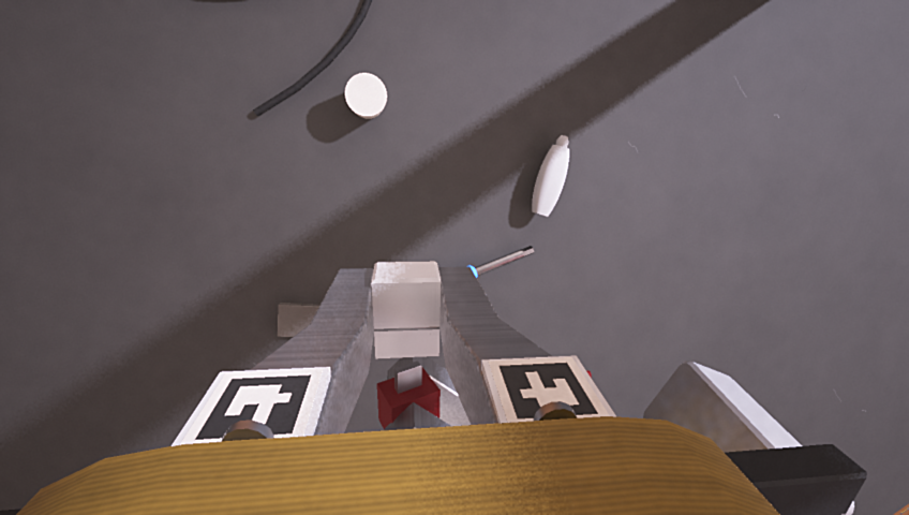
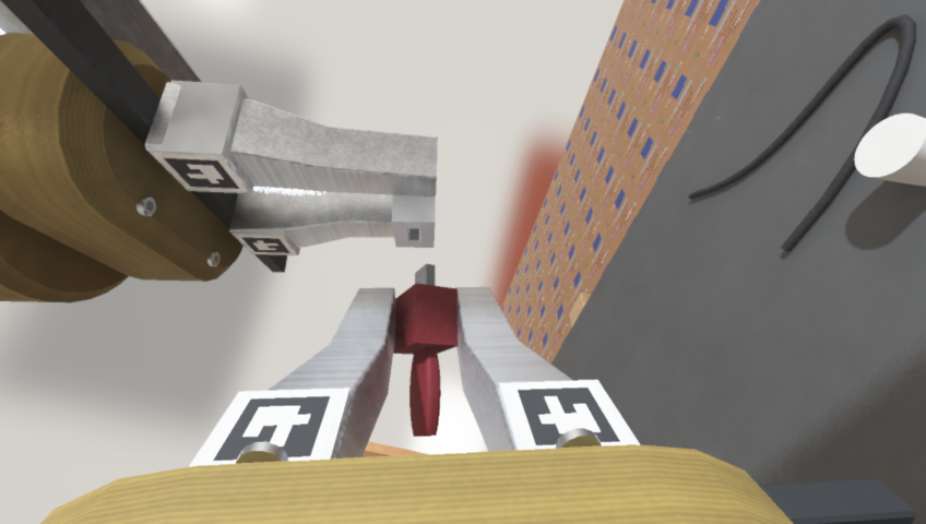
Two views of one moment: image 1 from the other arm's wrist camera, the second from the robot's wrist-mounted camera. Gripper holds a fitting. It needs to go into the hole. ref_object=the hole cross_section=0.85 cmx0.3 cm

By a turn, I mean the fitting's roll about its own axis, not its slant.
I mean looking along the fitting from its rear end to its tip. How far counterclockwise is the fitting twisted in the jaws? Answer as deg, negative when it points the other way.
-24

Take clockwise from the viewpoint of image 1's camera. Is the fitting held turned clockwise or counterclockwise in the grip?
counterclockwise

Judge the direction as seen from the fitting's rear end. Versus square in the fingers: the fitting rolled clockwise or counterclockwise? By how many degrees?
24 degrees clockwise
